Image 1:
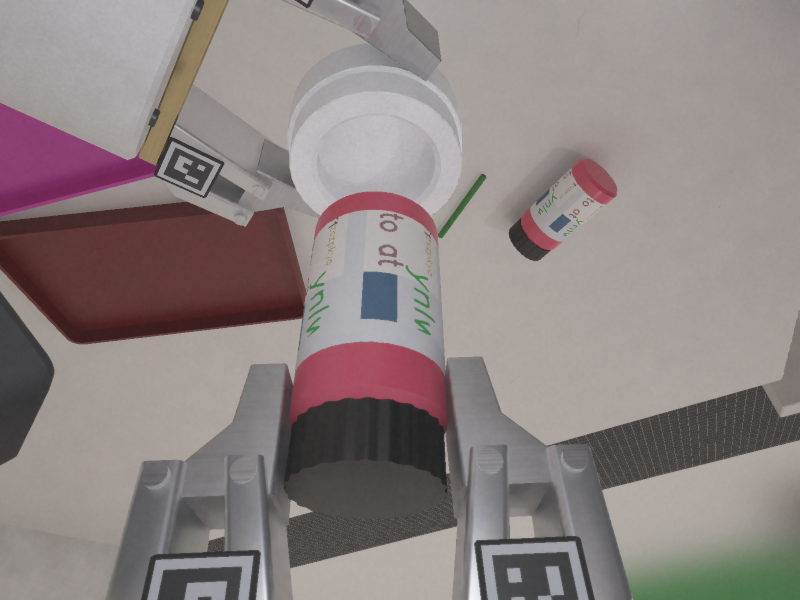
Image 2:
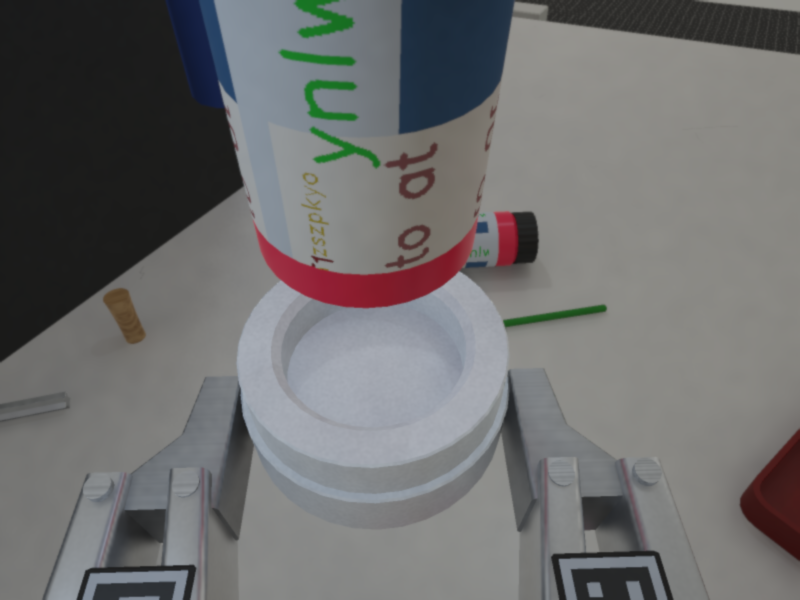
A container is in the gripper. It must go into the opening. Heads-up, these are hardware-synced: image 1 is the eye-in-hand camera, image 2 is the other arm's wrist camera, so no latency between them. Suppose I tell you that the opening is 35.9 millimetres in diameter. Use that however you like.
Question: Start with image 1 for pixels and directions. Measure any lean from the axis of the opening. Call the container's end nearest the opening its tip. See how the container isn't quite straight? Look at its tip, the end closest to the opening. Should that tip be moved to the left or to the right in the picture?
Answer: Left
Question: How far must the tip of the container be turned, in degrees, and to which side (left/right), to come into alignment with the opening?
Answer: 2.7 degrees, left
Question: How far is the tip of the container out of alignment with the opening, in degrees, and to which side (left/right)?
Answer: 2.7 degrees, right
